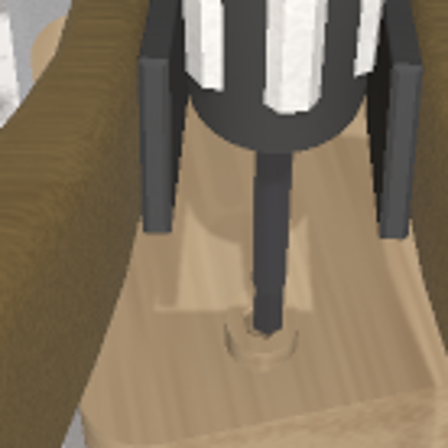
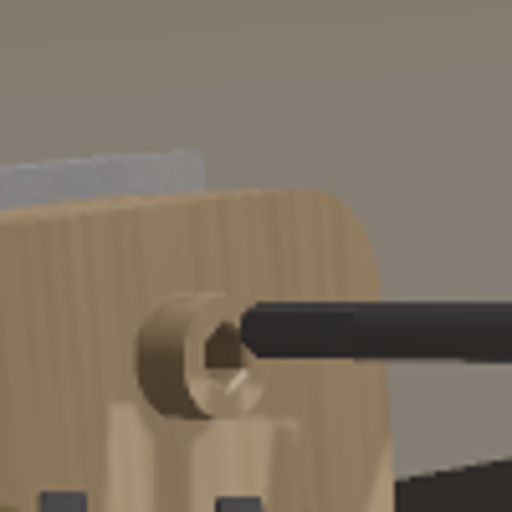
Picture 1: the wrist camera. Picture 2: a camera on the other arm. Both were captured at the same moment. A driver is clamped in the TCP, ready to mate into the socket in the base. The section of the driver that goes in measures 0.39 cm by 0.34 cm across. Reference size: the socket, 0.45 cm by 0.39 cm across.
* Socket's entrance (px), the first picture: (262, 319)
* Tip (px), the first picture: (267, 322)
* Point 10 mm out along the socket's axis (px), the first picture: (265, 276)
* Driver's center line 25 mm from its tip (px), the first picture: (272, 205)
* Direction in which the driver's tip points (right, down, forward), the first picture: [-0.03, 0.66, 0.75]
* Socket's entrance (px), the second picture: (227, 356)
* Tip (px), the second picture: (254, 329)
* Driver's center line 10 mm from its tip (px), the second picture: (369, 330)
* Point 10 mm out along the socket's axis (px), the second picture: (338, 360)
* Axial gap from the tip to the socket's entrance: 2.8 mm
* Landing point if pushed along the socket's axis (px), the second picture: (224, 329)
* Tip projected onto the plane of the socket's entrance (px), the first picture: (266, 333)
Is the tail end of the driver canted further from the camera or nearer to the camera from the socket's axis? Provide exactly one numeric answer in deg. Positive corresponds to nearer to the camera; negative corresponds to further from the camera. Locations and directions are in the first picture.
1
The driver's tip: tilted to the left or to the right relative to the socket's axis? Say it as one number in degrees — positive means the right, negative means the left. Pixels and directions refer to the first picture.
1
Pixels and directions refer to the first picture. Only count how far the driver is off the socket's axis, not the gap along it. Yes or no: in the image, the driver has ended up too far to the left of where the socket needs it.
No
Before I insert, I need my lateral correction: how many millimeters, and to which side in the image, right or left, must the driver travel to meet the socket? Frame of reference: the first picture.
0.6 mm, left
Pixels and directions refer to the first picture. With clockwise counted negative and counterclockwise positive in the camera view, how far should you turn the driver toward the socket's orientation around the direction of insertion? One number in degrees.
+12°
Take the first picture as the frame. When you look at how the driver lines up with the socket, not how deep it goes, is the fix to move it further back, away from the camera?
Yes
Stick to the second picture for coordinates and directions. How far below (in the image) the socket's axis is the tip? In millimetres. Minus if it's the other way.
-1.9
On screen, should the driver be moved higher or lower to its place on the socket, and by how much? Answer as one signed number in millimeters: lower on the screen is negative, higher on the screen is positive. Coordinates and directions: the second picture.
-1.9 mm
